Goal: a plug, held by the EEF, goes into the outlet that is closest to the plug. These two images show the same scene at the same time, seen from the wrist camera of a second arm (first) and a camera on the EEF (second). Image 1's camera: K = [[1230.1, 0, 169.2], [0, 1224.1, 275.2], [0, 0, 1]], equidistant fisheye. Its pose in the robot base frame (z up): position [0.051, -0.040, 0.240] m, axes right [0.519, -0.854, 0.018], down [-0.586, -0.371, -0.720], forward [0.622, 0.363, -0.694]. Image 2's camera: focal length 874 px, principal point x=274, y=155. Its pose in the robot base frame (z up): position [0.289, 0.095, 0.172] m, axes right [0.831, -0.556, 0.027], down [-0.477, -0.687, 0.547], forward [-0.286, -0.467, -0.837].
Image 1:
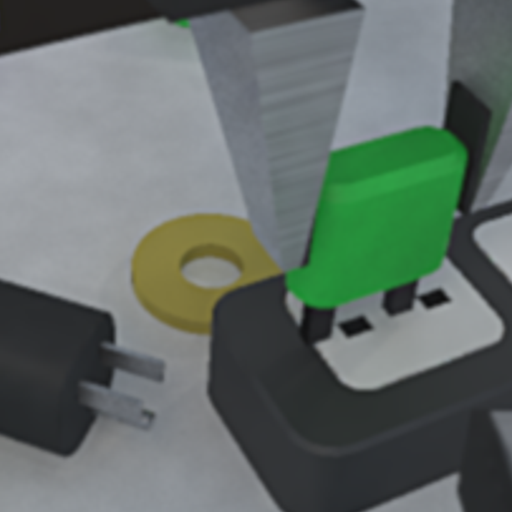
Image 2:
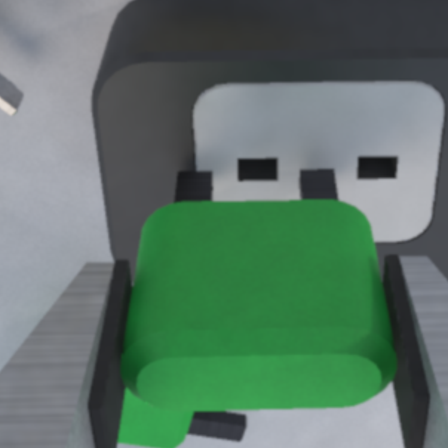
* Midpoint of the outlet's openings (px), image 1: x=395, y=312
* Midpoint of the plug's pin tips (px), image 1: x=356, y=323
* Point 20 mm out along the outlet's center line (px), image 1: x=408, y=249
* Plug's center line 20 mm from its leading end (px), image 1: x=367, y=259
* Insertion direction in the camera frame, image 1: [-0.02, 0.72, 0.69]
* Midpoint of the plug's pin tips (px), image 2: x=256, y=177
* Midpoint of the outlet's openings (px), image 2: x=317, y=168
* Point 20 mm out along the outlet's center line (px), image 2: x=325, y=236
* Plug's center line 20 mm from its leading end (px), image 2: x=257, y=246
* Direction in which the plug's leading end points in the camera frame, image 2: [-0.03, -0.55, 0.84]
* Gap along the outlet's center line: 1.6 mm
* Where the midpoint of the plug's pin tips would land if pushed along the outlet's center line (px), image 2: x=256, y=172
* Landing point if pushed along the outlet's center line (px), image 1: x=355, y=328
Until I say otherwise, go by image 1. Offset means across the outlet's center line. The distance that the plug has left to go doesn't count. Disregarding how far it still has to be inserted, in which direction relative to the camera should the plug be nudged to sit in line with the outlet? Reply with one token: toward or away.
away
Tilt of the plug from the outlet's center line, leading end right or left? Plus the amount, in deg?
0°
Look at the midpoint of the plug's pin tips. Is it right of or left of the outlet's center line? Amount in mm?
8.3 mm left
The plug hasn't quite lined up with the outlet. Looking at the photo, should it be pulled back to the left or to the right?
It should be pulled back to the right.
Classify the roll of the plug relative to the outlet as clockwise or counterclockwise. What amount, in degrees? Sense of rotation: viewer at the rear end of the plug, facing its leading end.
0°
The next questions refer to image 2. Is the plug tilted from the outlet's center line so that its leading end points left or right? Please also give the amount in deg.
0°
